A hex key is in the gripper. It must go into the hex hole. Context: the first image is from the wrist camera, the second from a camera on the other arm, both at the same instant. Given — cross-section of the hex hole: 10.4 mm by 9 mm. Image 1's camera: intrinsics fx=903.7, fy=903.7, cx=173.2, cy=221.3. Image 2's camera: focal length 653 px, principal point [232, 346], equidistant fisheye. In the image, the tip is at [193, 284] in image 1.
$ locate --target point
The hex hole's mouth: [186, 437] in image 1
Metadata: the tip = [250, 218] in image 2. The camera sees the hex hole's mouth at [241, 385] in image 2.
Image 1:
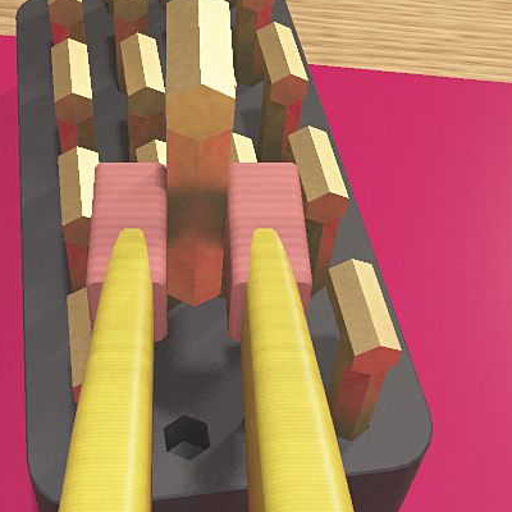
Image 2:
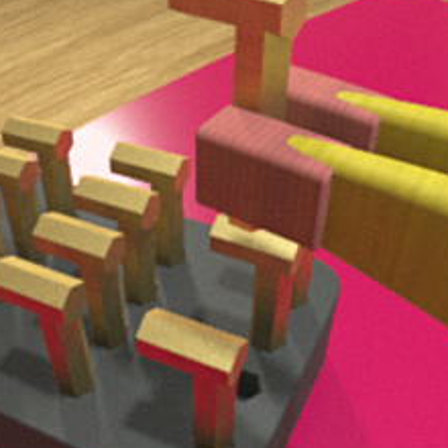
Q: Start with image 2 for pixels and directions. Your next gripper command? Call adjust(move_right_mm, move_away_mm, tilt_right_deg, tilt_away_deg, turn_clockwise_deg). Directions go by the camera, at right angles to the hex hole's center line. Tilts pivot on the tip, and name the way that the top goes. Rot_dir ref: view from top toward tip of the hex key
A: adjust(0.7, -1.0, 0, 0, -7)
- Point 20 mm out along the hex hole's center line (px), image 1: [187, 386]
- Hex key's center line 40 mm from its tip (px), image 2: [264, 15]
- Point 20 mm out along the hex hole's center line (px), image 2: [246, 330]
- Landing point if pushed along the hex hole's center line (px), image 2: [239, 381]
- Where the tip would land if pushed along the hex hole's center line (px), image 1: [189, 432]
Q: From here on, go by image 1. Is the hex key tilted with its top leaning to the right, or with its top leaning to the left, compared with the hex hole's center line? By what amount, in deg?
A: 0 degrees
